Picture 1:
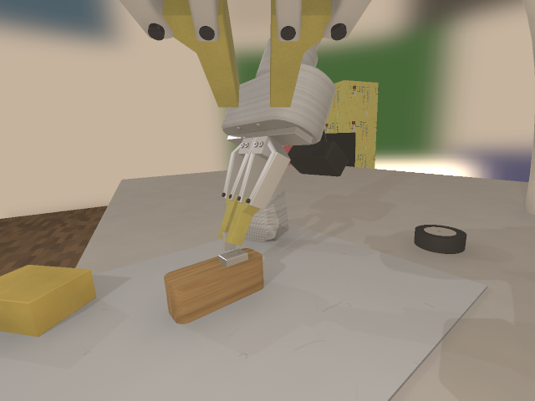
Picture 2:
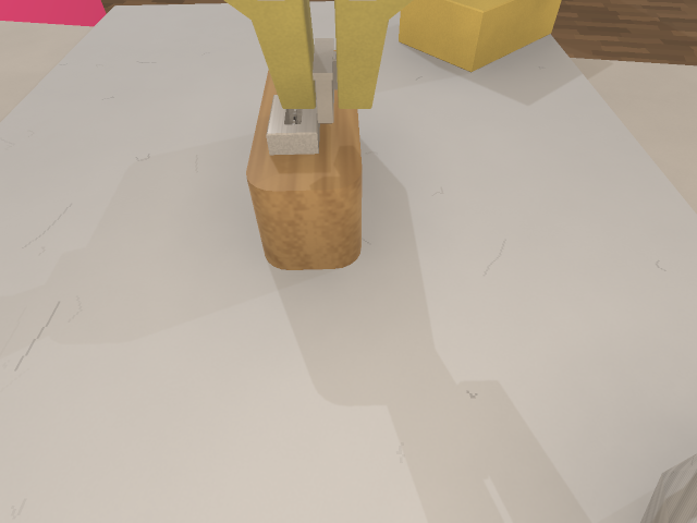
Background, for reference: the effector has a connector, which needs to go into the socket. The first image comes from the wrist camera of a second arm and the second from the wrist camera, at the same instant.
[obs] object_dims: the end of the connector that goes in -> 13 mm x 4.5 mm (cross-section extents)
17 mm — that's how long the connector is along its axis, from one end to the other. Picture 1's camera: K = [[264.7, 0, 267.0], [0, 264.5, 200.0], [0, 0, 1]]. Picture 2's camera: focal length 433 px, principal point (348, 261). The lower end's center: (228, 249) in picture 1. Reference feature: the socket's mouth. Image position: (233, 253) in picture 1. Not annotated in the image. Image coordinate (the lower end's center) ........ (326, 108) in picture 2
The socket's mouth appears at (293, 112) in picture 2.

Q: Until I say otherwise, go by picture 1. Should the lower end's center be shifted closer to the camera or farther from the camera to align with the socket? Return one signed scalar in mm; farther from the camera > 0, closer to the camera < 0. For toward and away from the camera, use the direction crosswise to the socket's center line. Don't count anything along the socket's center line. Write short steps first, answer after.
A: Picture 1: lower end at (228, 249), socket at (233, 253)
Picture 2: lower end at (326, 108), socket at (293, 112)
Let g be the gap along the axis, d the offset away from picture 1's camera, and s the offset to the right in picture 1
s ≈ -4.0 mm
In picture 1 it looks 4.8 mm out along the axis: 0.92 g + 0.4 d = 4.8
In picture 2 it looks 9.6 mm across the axis (right is positive): 0.81 d - 0.58 s = 9.6
Solving: g = 1.3 mm, d = 9.0 mm
Answer: -9.0

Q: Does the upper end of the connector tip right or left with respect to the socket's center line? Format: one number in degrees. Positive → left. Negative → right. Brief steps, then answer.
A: Lower end at (228, 249)
10 mm back along its center line: (229, 238)
If it were straight, that would be at (227, 239)
The difference has a component of 1.8 px right
At about 1.07 px/mm, that's 1.8 / 1.07 = 1.7 mm
Its upper end leans asin(1.7 / 10) = 10° that way, so its lower end points left
Answer: -10

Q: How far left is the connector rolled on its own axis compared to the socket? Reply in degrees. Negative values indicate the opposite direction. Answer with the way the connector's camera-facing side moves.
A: +1

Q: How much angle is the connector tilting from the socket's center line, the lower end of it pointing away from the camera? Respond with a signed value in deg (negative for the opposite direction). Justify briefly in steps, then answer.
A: If it were straight, the connector would be seen about 68° from end-on
It's seen about 74° from end-on
Its upper end leans 74 - 68 = 6° farther from the camera, so its lower end points closer to the camera
Answer: -6
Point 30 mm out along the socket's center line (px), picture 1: (230, 222)
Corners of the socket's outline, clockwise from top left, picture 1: (225, 255), (238, 251), (240, 252), (228, 256)
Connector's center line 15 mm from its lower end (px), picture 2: (323, 62)
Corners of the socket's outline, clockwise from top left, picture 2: (287, 101), (303, 100), (301, 124), (283, 124)
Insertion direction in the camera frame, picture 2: [0.01, 0.67, 0.75]
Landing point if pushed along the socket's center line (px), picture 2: (326, 112)
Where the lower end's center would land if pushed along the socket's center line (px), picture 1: (228, 250)
